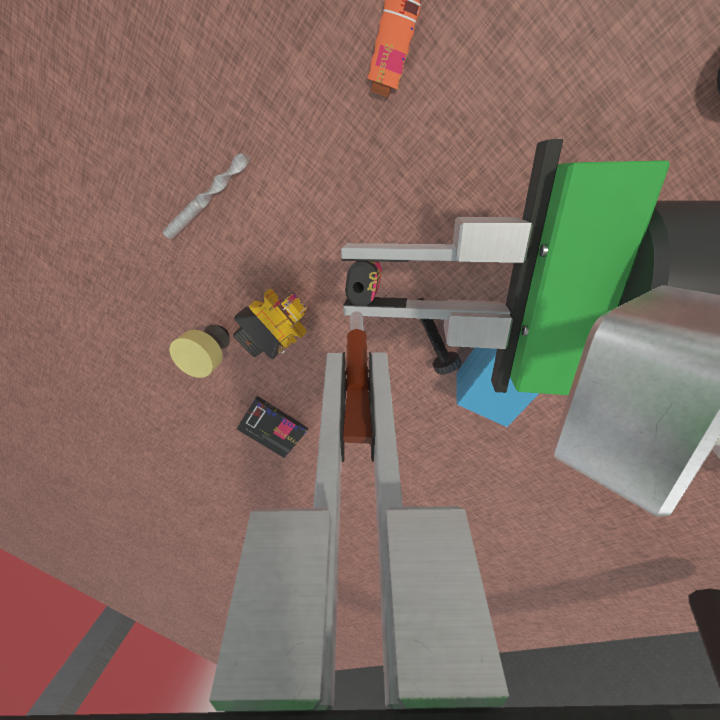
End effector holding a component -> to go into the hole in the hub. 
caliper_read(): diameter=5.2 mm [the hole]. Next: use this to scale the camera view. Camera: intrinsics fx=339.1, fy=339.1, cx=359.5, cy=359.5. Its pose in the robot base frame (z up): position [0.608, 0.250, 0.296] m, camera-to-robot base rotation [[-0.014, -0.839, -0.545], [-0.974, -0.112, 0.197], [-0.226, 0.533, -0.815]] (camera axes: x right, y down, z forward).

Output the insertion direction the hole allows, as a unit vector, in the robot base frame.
[-0.10, 0.03, -1.00]
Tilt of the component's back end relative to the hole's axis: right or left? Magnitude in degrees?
11.8° right
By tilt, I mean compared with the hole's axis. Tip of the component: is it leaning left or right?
Left.
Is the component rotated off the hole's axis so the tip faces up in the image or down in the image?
up
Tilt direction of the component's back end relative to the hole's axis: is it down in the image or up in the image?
down
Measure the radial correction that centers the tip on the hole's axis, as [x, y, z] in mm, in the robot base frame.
[3.0, 5.3, -0.2]
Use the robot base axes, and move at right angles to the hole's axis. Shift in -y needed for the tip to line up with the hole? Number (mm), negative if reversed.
-5
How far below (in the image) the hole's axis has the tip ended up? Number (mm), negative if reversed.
+3
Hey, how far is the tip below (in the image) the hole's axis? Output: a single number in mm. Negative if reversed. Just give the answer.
+3
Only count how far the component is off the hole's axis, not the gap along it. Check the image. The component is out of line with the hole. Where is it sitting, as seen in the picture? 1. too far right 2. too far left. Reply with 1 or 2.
1
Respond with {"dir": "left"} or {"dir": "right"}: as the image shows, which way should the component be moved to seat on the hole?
{"dir": "left"}
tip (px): [356, 316]
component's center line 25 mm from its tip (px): [357, 360]
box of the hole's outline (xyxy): [352, 281, 363, 293]
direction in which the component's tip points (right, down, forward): [-0.01, -0.69, 0.73]
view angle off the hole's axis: 19.5°
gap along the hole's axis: 28 mm
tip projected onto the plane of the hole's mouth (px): [369, 294]
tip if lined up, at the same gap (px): [343, 307]
